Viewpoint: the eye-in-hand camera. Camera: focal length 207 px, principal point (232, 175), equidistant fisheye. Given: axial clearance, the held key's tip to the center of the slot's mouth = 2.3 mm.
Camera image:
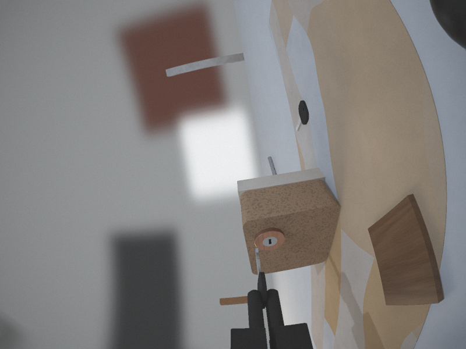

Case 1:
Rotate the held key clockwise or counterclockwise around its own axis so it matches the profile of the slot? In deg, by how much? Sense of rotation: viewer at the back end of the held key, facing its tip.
Unclear from this view: somewhere between 7.0° clockwise and 42.0° counterclockwise. A closer look or another angle would help.

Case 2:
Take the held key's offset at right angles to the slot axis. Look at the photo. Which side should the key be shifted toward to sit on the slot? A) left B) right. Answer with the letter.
B

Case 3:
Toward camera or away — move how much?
3 mm toward the camera.

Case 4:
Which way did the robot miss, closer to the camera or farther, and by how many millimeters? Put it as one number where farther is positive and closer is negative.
+3 mm

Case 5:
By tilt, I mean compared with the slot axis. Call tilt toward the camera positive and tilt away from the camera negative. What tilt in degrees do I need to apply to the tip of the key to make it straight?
+7.1°

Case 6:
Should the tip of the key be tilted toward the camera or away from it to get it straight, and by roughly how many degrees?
Toward the camera, 7.1°
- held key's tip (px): (256, 248)
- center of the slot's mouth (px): (270, 241)
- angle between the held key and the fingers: 2.1°
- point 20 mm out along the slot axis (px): (273, 261)
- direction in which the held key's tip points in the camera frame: [-0.01, -0.43, 0.90]
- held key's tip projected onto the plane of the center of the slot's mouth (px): (256, 246)
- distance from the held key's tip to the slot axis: 12 mm
